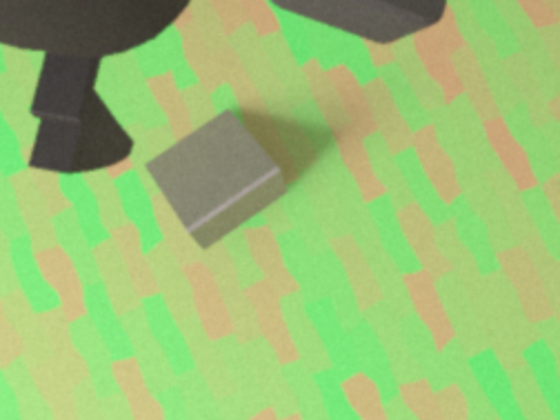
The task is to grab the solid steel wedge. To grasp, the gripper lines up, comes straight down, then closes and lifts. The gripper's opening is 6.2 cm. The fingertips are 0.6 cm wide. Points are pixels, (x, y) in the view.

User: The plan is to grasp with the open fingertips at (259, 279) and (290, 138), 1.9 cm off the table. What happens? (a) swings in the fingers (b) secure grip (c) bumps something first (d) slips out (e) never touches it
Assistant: d
